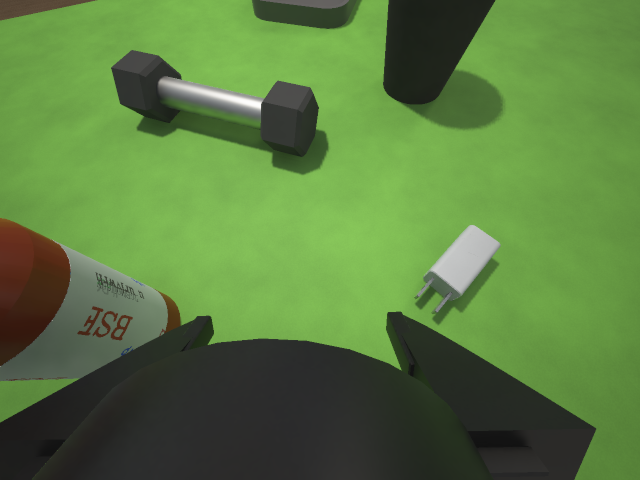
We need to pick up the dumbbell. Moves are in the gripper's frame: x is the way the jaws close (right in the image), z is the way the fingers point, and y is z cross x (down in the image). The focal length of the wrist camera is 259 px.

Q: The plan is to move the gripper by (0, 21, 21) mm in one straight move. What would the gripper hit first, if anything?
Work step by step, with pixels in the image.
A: Path of the gripper's tip: (299, 322) to (304, 331)
Height above the table: 46 mm to 16 mm
Nothing is in the way.
Answer: Nothing
